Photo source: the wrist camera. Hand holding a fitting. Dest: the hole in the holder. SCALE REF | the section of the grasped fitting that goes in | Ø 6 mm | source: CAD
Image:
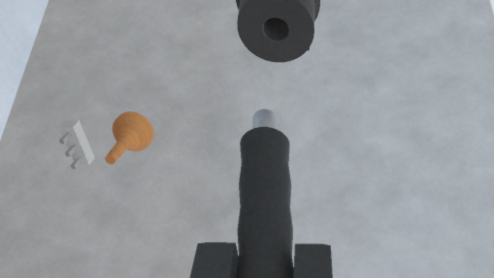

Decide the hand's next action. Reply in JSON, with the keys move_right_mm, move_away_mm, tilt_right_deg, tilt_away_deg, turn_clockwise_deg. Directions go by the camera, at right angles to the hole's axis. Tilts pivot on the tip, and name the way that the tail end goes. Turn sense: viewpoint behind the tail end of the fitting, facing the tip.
{"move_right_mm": 1.0, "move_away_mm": -4.3, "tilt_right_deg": -3, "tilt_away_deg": 4, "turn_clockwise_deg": 0}
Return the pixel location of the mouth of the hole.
(275, 30)
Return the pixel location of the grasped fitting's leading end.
(264, 118)
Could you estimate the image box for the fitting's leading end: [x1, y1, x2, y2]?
[252, 108, 276, 127]
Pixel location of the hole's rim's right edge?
(288, 31)
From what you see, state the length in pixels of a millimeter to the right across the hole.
3.8
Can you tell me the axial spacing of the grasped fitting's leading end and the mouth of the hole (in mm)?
27.9
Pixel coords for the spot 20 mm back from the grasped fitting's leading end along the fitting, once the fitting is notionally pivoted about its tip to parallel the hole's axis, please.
(259, 181)
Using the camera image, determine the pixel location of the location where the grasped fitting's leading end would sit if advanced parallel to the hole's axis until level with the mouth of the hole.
(271, 43)
